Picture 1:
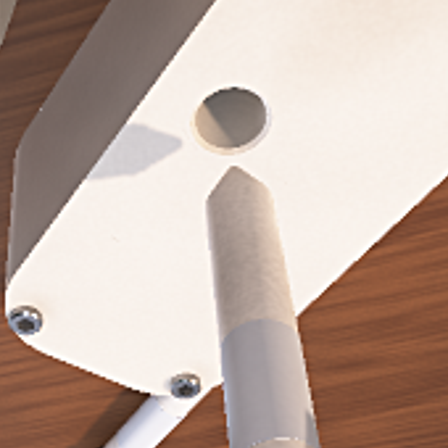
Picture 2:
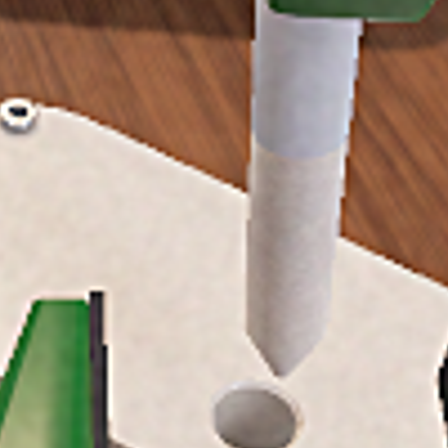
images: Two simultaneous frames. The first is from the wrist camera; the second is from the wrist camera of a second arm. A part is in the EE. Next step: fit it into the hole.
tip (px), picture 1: [234, 173]
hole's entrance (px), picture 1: [231, 121]
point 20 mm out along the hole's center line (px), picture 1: [243, 230]
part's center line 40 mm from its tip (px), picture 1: [267, 402]
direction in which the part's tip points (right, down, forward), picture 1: [0.00, -0.74, 0.67]
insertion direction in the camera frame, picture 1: [0.00, -0.81, 0.58]
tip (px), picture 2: [281, 370]
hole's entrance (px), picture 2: [255, 417]
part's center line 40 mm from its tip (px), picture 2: [305, 54]
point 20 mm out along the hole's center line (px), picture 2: [286, 289]
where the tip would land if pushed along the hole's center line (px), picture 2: [269, 418]
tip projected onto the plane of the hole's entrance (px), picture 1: [229, 131]

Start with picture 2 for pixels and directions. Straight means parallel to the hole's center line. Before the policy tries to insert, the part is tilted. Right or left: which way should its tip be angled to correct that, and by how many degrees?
Left, 6 degrees
